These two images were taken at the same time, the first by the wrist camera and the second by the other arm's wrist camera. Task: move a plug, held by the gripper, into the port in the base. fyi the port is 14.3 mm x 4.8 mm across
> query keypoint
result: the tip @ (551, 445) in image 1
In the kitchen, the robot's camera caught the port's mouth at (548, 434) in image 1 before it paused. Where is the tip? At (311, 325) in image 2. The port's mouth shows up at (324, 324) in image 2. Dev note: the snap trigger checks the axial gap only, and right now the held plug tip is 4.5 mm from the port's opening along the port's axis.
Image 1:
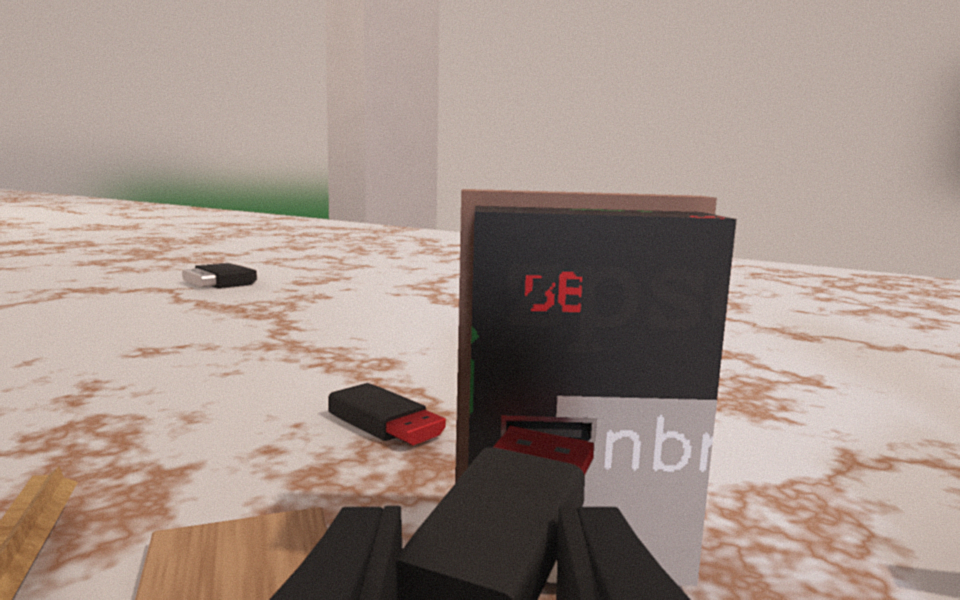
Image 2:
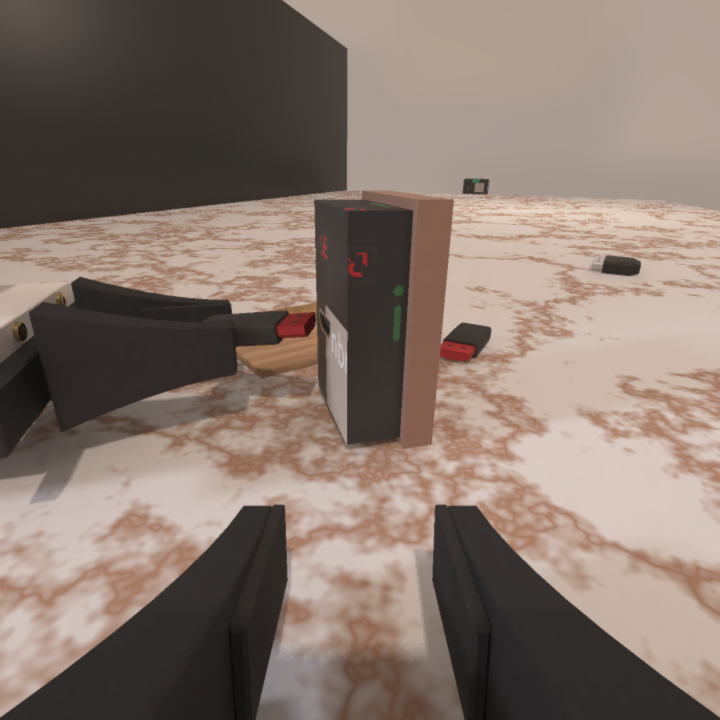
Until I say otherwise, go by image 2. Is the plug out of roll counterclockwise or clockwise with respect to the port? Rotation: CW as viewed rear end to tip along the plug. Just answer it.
counterclockwise

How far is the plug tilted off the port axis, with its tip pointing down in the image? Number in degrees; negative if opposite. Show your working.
Tip at (311, 325)
20 mm back along its center line: (251, 328)
If it were straight, that would be at (246, 330)
The difference has a component of 1.1 px up in the image
At about 3.2 px/mm, that's 1.1 / 3.2 = 0.3 mm
Its rear end leans asin(0.3 / 20) = 1° that way, so its tip points down in the image
Final answer: 1

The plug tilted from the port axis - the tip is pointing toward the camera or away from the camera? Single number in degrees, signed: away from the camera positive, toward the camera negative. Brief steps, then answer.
If it were straight, the plug would be seen about 80° from end-on
It's seen about 105° from end-on
Its rear end leans 105 - 80 = 25° away from the camera, so its tip points toward the camera
Final answer: -25
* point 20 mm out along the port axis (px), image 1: (563, 494)
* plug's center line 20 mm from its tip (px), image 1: (504, 518)
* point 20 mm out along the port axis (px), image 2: (261, 329)
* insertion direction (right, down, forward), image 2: [0.96, -0.10, 0.27]
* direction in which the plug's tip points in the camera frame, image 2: [0.99, -0.04, -0.16]
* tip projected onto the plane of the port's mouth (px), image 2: (324, 324)
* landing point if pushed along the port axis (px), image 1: (548, 434)
